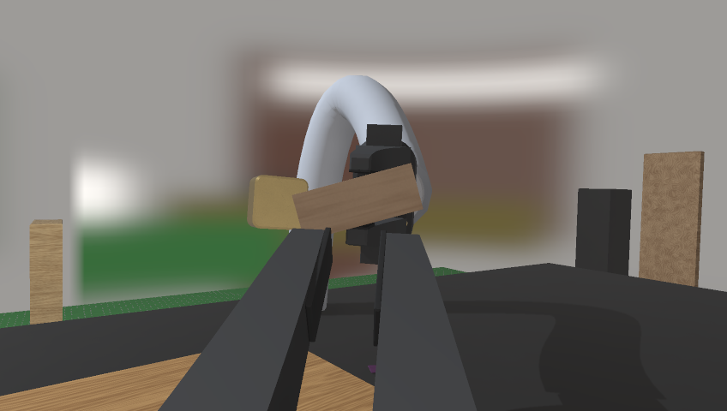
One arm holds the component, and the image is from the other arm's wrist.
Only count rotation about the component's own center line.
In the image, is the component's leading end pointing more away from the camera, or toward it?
toward

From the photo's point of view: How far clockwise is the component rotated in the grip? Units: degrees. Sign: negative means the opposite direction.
-18
